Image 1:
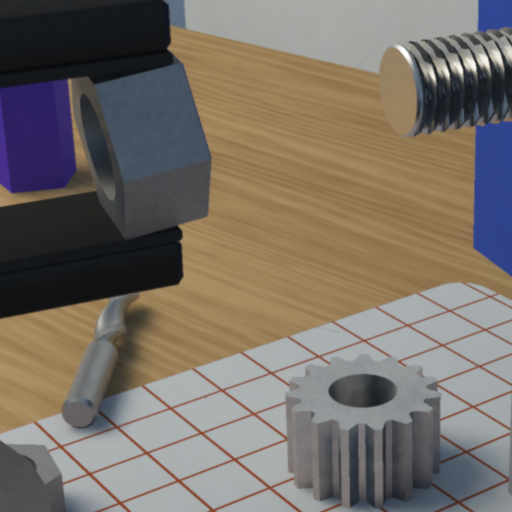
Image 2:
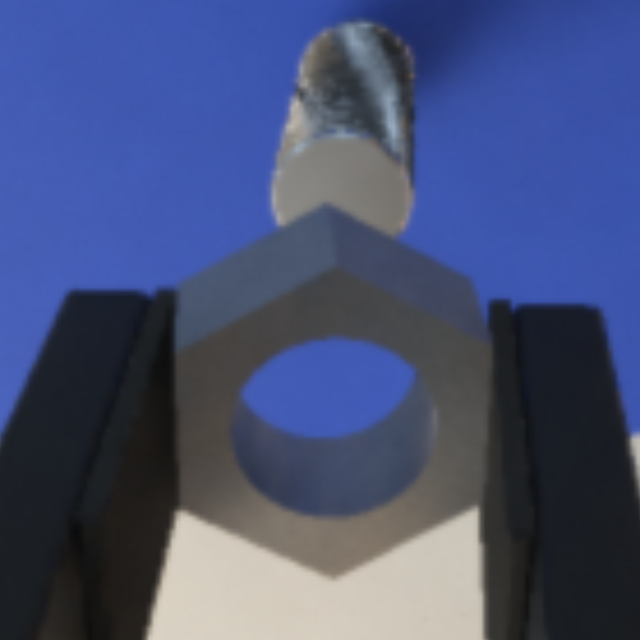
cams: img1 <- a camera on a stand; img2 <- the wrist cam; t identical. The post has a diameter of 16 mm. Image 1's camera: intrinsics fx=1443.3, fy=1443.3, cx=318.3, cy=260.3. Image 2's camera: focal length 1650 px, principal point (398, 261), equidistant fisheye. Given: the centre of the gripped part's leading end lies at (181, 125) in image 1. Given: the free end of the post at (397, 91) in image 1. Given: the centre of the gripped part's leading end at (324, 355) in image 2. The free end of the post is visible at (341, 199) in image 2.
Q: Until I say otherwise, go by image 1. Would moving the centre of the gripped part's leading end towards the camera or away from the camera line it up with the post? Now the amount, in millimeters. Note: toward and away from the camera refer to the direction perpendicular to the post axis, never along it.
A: Towards, 0.3 mm

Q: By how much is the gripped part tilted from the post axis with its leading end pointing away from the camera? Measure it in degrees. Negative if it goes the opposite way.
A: -2

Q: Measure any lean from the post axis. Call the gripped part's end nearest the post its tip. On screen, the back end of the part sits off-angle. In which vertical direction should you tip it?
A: Up

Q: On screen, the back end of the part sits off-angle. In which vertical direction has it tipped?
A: Down
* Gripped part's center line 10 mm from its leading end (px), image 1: (119, 141)
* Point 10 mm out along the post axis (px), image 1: (341, 99)
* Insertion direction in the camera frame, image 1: [0.92, -0.18, 0.34]
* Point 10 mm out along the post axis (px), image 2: (337, 235)
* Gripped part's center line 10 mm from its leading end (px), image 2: (331, 410)
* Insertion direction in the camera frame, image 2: [0.02, -0.40, 0.92]
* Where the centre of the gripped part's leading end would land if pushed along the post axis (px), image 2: (343, 201)
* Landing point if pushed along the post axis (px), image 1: (396, 92)
